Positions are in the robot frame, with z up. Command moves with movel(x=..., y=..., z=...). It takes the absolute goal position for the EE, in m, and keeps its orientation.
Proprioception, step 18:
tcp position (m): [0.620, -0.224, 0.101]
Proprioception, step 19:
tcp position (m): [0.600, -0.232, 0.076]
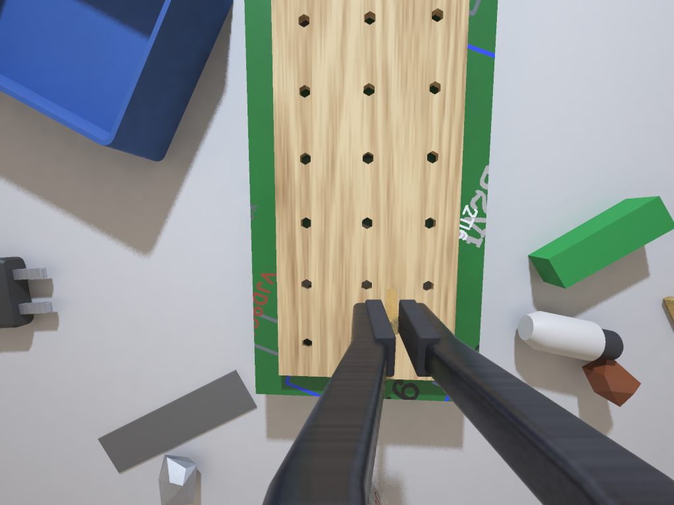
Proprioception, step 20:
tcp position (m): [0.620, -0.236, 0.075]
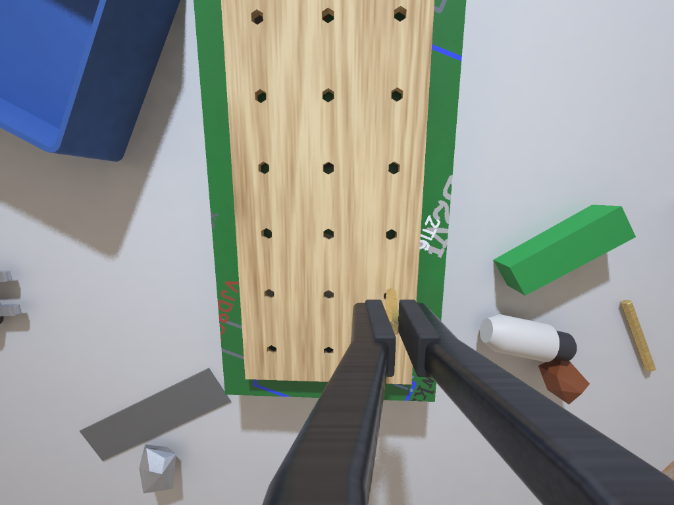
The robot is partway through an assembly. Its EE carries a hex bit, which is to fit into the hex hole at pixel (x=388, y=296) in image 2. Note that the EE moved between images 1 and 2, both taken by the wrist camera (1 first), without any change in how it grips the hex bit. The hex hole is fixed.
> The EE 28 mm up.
movel(x=0.620, y=-0.236, z=0.103)
